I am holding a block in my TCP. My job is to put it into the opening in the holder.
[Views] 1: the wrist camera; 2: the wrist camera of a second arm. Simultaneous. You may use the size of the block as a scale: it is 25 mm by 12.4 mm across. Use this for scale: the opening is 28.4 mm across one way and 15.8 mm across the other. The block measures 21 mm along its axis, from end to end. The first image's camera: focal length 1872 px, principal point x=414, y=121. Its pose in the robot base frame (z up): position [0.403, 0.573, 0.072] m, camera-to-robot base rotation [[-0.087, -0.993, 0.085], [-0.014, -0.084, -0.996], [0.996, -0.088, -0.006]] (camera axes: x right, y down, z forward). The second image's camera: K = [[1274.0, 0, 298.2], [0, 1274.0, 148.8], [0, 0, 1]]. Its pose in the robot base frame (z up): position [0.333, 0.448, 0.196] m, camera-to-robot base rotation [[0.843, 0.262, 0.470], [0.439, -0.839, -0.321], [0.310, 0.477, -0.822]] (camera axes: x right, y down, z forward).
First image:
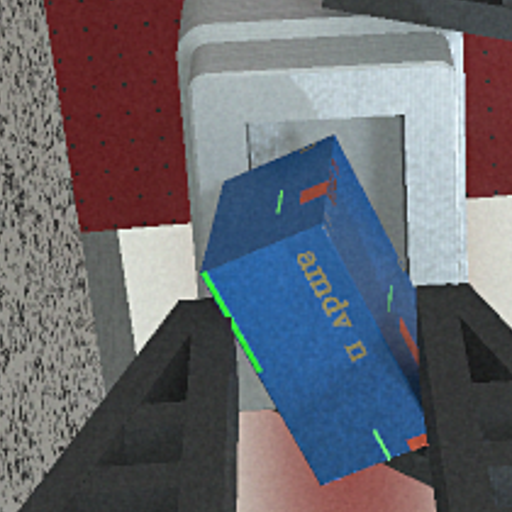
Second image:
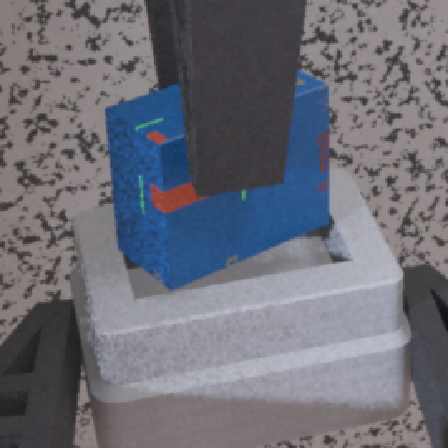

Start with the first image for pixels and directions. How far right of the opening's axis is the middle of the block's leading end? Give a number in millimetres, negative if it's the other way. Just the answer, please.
0
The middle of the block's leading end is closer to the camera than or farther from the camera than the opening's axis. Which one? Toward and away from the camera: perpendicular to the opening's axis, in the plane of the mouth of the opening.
farther
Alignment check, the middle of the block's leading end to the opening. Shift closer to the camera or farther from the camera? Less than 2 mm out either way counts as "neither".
neither
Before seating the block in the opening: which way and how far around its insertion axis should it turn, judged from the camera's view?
clockwise 23°
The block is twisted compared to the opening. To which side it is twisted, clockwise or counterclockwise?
Counterclockwise
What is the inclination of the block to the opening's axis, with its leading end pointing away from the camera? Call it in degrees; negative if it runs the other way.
1
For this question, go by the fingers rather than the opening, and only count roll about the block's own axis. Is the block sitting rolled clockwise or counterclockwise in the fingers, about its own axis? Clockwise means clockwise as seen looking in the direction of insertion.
counterclockwise
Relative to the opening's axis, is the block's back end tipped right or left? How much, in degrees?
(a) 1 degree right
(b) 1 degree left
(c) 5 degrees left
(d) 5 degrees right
c
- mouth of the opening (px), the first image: x=331, y=245
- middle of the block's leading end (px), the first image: x=333, y=258
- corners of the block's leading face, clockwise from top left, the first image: x=223, y=180, x=334, y=133, x=439, y=333, x=332, y=376
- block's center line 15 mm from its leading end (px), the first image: x=324, y=330
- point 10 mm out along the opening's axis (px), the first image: x=334, y=292
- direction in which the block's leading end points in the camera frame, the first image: [0.01, -0.39, 0.92]
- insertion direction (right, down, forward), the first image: [-0.07, -0.41, 0.91]
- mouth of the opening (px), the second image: x=232, y=243
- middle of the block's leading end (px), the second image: x=225, y=237
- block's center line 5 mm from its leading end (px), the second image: x=223, y=204
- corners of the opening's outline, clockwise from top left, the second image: x=115, y=226, x=319, y=192, x=353, y=260, x=134, y=299
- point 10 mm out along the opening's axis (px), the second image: x=228, y=180
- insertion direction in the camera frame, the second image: [0.02, 0.84, 0.54]
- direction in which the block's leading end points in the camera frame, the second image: [0.02, 0.88, 0.47]
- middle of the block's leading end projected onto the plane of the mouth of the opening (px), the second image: x=225, y=244
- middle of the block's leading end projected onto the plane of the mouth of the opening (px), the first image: x=332, y=252
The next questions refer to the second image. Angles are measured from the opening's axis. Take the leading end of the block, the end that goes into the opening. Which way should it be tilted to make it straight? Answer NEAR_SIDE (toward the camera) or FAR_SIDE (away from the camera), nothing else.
FAR_SIDE
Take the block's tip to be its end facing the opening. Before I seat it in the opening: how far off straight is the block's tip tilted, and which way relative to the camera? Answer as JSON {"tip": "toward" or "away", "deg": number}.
{"tip": "toward", "deg": 5}
